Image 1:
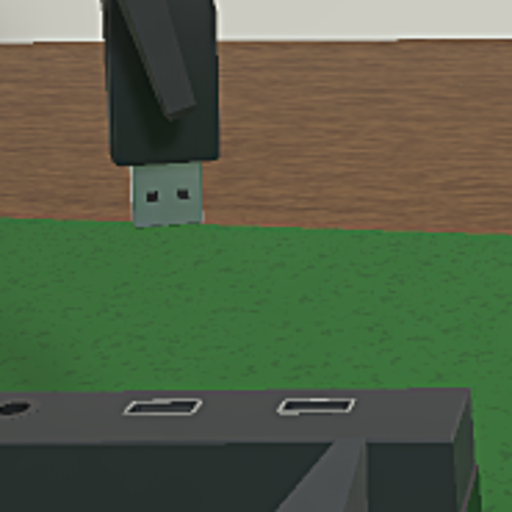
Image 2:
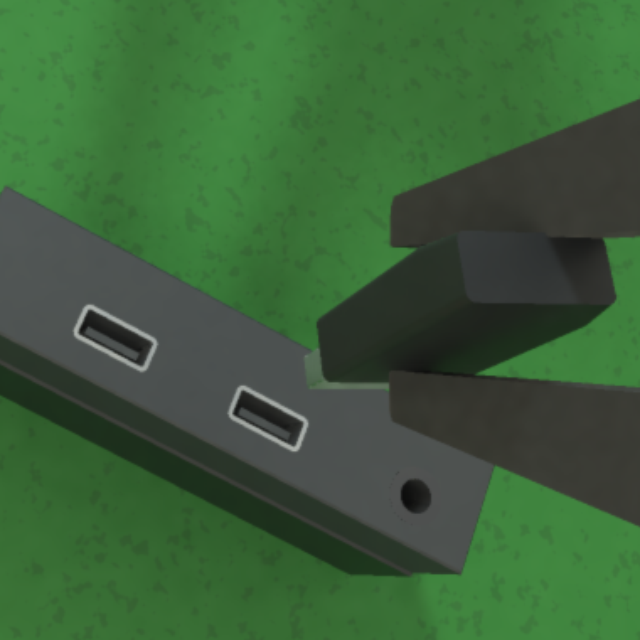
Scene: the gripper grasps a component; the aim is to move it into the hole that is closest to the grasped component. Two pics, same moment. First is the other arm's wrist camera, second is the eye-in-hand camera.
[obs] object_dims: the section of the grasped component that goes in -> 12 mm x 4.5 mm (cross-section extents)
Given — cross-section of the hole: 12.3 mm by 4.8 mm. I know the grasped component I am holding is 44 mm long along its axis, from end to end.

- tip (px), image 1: [167, 222]
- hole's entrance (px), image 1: [163, 407]
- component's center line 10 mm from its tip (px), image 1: [165, 168]
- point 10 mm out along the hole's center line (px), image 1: [156, 357]
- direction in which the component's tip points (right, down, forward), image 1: [-0.04, 0.94, 0.33]
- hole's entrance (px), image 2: [268, 418]
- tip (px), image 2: [346, 372]
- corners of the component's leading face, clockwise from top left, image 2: [303, 356], [386, 357], [390, 389], [306, 389]
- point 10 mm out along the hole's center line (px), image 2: [295, 411]
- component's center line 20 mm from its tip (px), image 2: [417, 333]
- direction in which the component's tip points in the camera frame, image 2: [-0.17, 0.32, 0.93]
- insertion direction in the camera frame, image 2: [-0.25, 0.24, 0.94]
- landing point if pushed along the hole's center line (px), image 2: [240, 406]
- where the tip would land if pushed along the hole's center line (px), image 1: [191, 406]
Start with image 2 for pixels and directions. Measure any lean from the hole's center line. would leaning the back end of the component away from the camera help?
yes
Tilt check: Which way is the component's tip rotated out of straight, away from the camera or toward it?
The tip is rotated 3° away from the camera.
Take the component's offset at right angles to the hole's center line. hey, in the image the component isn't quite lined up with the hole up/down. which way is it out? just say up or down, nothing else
up
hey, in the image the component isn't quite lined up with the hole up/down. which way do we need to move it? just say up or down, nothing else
down
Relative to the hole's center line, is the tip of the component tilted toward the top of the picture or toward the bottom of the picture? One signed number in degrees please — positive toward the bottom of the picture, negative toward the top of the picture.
5
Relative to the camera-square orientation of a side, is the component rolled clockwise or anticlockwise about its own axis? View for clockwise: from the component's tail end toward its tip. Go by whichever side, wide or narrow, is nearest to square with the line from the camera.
clockwise
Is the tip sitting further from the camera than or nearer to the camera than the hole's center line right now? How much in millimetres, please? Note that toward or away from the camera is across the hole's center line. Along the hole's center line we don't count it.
4.2 mm nearer
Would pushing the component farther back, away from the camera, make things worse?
No
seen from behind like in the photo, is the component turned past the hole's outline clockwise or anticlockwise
anticlockwise
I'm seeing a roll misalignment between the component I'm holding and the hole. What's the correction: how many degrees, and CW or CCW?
26° CW
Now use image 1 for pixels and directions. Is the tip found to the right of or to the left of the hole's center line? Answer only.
right
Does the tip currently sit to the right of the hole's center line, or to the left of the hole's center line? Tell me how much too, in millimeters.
5.0 mm right
